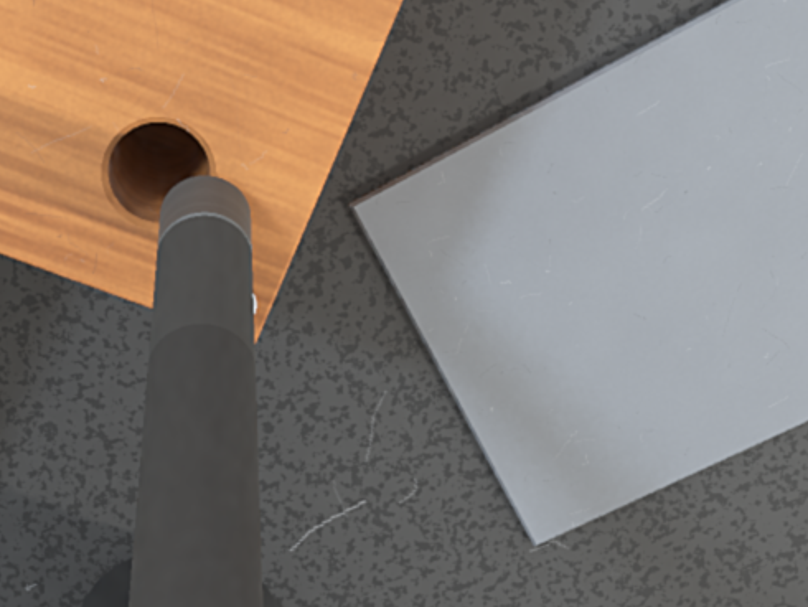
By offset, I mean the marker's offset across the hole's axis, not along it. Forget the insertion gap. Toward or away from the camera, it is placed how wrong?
Too far away from the camera

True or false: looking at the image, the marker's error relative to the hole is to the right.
True

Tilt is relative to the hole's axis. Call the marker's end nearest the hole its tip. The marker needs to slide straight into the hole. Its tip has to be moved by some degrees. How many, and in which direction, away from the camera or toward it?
8 degrees, away from the camera.

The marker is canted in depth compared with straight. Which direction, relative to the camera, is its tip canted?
Toward the camera
